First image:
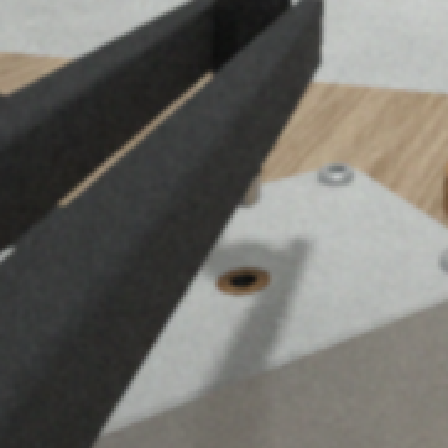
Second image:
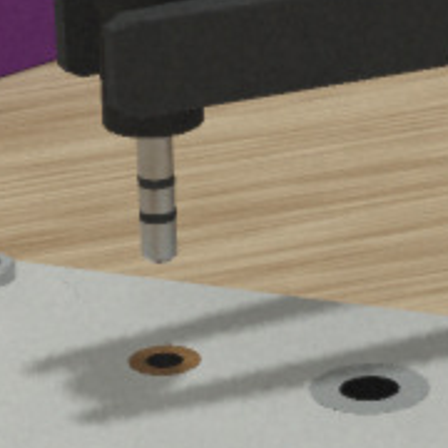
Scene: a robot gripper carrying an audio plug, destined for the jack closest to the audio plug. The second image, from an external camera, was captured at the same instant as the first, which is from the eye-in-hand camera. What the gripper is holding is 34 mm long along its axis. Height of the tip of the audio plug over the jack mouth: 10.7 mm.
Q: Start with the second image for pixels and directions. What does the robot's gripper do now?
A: It's lined up and straight, so push it straight in.
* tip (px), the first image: (246, 203)
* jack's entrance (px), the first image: (243, 281)
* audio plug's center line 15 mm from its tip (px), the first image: (250, 93)
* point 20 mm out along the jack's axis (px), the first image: (249, 135)
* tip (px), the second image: (159, 258)
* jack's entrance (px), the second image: (164, 360)
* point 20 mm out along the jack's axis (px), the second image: (155, 166)
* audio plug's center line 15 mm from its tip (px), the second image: (153, 110)
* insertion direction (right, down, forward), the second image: [0.07, 0.90, 0.43]
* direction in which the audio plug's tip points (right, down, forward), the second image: [0.07, 0.90, 0.43]
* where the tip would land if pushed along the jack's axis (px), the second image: (164, 360)
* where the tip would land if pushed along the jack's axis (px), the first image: (243, 281)
